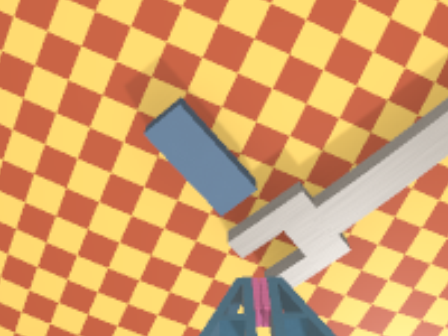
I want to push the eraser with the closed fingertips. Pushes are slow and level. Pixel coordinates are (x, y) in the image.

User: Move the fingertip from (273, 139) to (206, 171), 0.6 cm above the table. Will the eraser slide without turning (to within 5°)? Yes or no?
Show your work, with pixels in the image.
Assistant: In the image, it goes mostly left.
The center of mass is at (201, 157).
The push's line passes below the center of mass.
Pushing left, below the center of mass, turns it clockwise.
Answer: No
